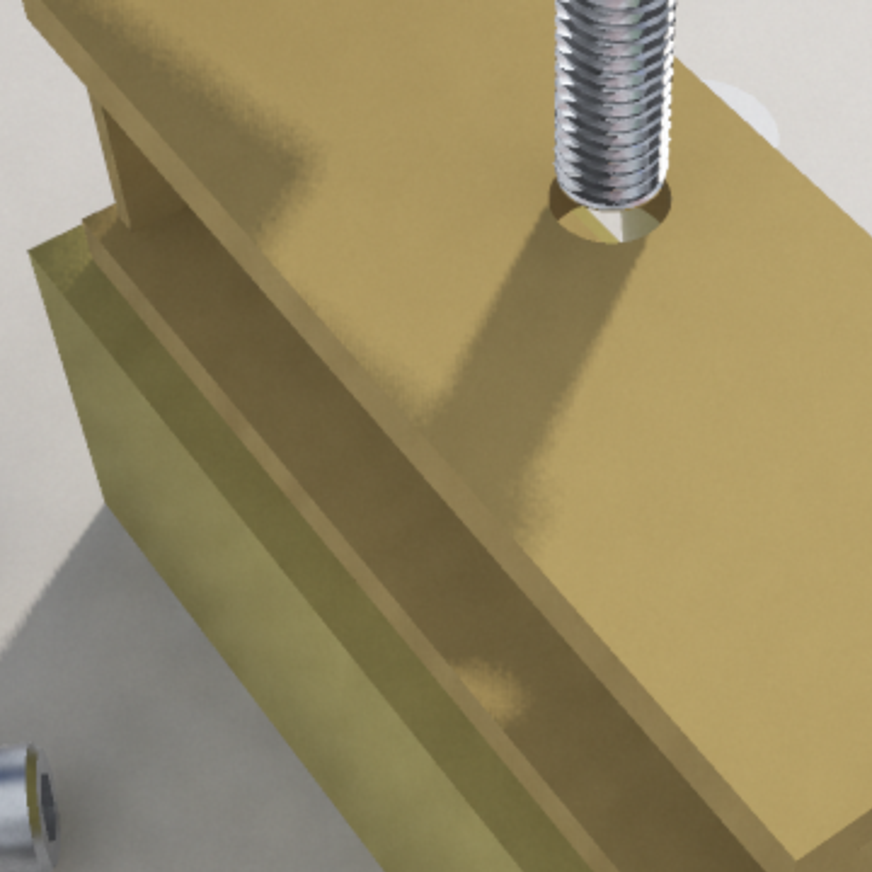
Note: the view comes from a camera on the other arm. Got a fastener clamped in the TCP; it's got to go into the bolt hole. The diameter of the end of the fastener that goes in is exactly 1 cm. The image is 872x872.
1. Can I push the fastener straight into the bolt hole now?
Yes. It's lined up and straight, so push it straight in.
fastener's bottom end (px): (610, 174)
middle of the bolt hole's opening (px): (610, 197)
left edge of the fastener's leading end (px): (555, 172)
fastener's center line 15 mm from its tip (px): (614, 42)
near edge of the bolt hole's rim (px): (608, 242)
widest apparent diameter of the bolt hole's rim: 123 px
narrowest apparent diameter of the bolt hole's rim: 89 px
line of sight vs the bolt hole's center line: 44.5°
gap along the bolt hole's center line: 2.8 mm
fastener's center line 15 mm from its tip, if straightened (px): (613, 41)
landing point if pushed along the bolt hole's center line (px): (609, 197)
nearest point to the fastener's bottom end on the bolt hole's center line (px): (610, 174)
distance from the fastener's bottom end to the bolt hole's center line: 0.0 mm
